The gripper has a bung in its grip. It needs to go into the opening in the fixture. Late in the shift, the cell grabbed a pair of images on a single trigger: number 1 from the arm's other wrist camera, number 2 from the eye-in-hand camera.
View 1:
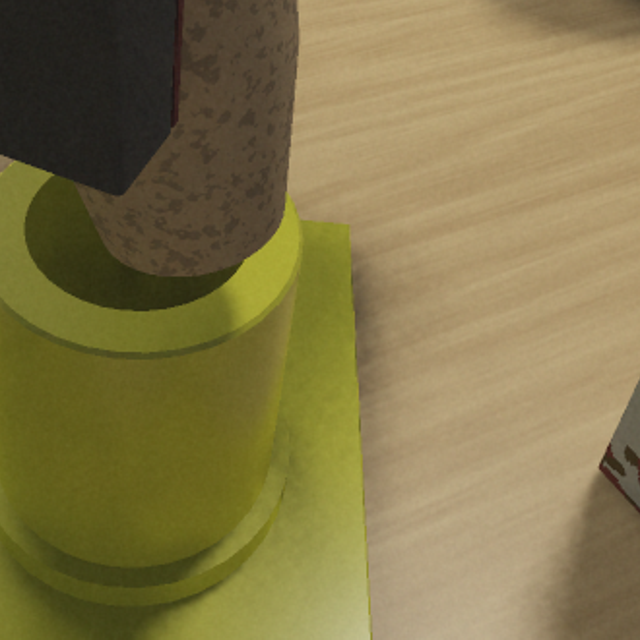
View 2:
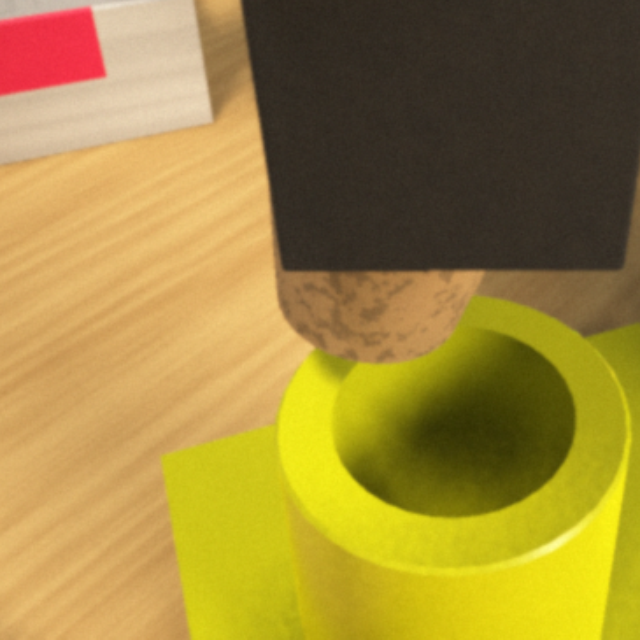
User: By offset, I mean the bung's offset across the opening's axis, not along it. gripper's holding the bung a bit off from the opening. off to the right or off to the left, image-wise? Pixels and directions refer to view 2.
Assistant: to the left

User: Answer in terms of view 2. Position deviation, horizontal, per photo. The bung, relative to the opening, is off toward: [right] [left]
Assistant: Left

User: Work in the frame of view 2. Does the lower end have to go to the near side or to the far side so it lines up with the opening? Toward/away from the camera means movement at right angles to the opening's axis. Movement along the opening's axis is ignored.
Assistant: near side

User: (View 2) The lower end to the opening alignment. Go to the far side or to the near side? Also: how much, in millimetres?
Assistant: near side, 5.3 mm

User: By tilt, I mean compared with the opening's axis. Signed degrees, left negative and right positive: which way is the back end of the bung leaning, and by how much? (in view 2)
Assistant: +11°

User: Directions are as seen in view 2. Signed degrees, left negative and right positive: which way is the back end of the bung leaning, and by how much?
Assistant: +11°

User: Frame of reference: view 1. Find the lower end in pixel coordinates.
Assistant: (191, 210)

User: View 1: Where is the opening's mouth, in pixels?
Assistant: (138, 222)

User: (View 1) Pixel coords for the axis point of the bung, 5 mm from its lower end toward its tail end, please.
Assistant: (182, 161)

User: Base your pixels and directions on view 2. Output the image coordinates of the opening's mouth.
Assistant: (454, 412)

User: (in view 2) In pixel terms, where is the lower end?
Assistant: (370, 297)

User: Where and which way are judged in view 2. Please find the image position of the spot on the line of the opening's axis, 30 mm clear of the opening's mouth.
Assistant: (455, 118)

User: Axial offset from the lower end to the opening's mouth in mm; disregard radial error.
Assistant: 8.9 mm

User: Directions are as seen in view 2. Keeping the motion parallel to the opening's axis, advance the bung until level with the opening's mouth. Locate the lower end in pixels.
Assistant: (374, 371)

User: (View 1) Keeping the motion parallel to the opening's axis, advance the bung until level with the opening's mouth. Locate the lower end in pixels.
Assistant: (186, 285)

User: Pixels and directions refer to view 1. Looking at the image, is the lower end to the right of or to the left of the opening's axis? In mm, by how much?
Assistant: right, 4.5 mm

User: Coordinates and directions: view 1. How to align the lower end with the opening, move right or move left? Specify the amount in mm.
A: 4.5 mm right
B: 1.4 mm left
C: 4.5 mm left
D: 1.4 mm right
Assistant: C
